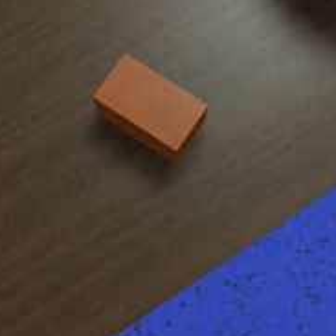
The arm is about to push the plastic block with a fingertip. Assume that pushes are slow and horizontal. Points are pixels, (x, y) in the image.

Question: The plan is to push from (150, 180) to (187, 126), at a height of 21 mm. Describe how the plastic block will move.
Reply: It slides, and turns counterclockwise by about 25° (seen from above).
